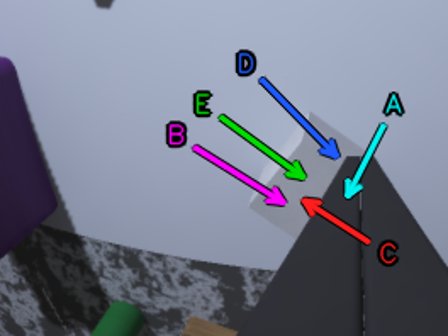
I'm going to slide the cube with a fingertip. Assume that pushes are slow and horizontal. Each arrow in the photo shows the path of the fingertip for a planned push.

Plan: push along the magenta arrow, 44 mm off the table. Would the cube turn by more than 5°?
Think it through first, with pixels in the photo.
The push goes from (195, 147) to (282, 202).
In the photo, it goes mostly right.
The center of mass is at (315, 181). Projected to the push's height, it's at (313, 197).
The push's line passes below the center of mass.
Pushing right, below the center of mass, turns it counterclockwise.
Answer: Yes.
